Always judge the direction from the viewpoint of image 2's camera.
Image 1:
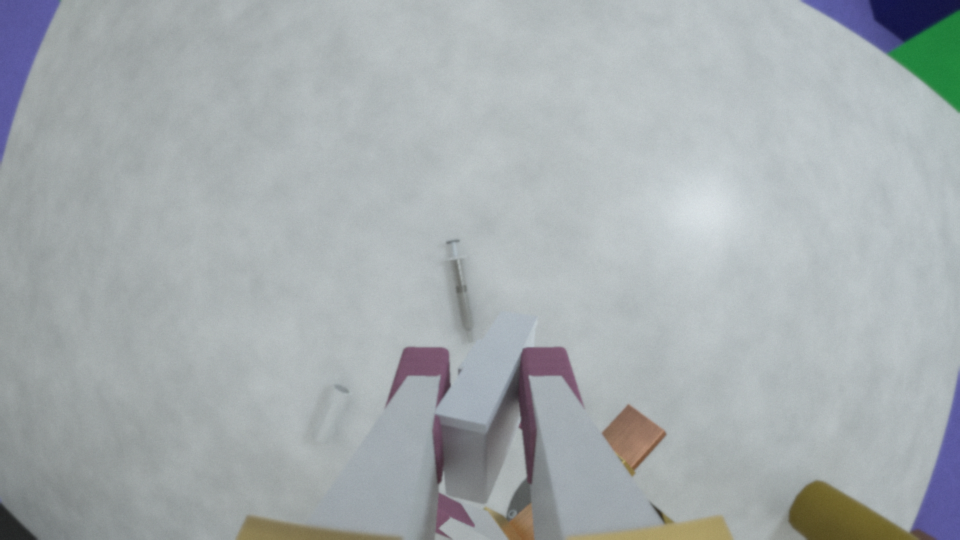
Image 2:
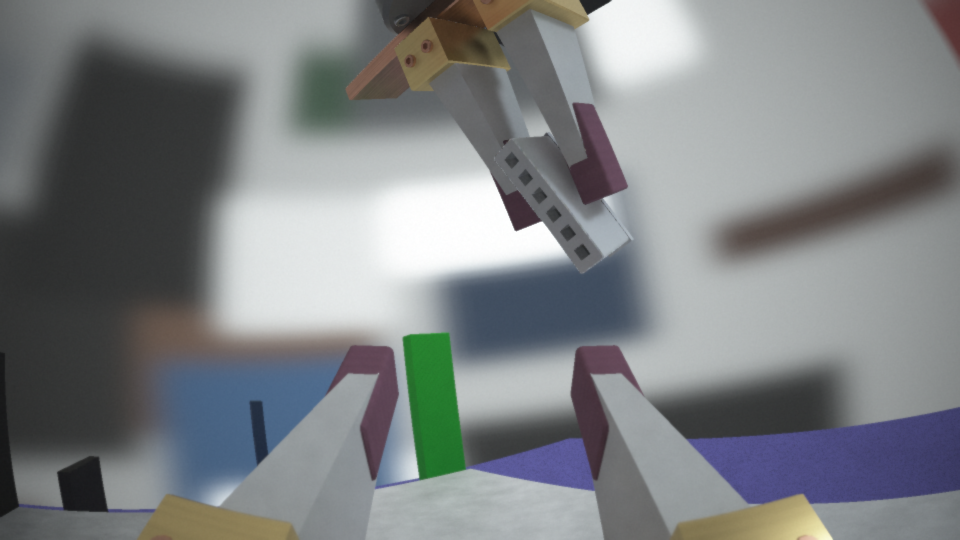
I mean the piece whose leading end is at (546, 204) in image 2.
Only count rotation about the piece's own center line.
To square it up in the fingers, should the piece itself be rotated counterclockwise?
no

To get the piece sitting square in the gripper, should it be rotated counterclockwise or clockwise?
clockwise
